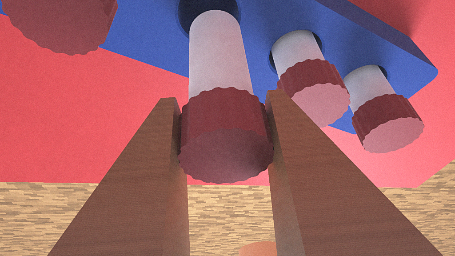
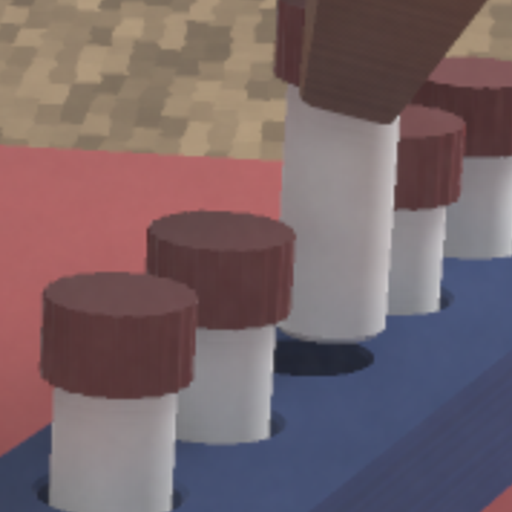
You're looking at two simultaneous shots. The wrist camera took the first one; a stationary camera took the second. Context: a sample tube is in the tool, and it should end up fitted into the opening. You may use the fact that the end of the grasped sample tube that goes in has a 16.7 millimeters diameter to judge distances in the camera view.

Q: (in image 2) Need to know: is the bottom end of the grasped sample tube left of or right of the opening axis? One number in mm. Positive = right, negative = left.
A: 4

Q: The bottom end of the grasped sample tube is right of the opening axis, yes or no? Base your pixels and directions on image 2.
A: yes

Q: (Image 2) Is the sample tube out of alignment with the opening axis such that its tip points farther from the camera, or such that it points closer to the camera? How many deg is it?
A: 1° closer

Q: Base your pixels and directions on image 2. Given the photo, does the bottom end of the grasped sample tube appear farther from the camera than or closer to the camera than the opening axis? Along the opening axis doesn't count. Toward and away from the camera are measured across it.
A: farther

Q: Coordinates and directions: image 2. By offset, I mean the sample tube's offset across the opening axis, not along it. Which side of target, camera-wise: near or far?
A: Far.
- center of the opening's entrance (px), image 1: (208, 16)
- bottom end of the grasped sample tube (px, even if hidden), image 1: (215, 33)
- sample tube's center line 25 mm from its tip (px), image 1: (219, 82)
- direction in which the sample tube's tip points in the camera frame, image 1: [-0.08, -0.76, 0.65]
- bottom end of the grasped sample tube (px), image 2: (329, 329)
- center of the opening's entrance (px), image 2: (302, 354)
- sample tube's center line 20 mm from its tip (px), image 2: (337, 199)
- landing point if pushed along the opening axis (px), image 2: (327, 351)
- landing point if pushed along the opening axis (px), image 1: (214, 27)
